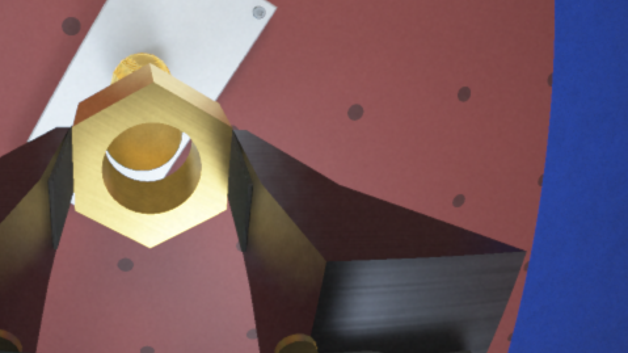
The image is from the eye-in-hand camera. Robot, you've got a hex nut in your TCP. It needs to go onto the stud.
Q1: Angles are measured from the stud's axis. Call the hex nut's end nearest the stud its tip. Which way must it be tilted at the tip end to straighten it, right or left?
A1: right
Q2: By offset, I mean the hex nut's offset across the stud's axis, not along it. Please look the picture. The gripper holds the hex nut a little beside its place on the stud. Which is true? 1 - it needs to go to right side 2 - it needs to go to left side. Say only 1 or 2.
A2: 2
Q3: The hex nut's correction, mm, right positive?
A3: -1.6 mm
